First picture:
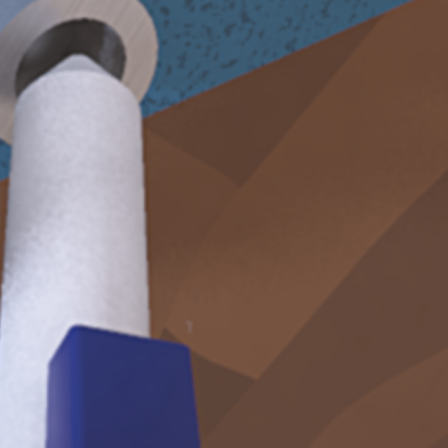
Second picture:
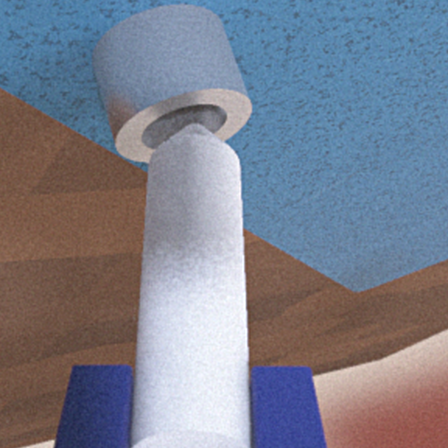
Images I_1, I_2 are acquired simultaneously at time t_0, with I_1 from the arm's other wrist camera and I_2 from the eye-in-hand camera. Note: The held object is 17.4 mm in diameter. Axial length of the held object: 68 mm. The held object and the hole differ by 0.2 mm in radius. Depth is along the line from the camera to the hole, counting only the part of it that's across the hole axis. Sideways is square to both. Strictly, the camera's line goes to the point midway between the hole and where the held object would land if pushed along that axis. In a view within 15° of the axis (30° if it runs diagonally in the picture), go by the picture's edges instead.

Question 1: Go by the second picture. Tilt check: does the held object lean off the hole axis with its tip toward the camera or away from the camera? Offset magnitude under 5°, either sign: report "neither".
Away

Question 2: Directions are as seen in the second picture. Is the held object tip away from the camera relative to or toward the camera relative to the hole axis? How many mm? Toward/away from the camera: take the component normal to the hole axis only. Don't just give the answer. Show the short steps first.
The second picture: tip at (194, 130), hole at (184, 128)
The first picture: tip at (78, 65), hole at (71, 73)
Let g be the gap along the axis, d the offset away from the second picture's camera, and s the offset to the right in the second picture
s ≈ 1.8 mm
In the second picture it looks 1.2 mm out along the axis: 0.9 g + 0.43 d = 1.2
In the first picture it looks 1.4 mm across the axis (right is positive): 0.79 d + 0.62 s = 1.4
Solving: g = 1.2 mm, d = 0.4 mm
So: Away, 0.4 mm

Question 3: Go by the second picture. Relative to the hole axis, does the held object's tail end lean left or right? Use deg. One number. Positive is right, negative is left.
-13
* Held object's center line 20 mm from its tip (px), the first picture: (76, 168)
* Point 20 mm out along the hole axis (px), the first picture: (133, 146)
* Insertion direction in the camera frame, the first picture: [-0.43, -0.56, 0.71]
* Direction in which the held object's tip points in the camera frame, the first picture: [0.00, -0.75, 0.66]
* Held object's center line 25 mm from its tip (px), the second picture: (193, 226)
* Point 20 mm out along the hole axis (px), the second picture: (213, 218)
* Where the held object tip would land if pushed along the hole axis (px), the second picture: (193, 126)
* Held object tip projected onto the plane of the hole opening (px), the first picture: (75, 61)
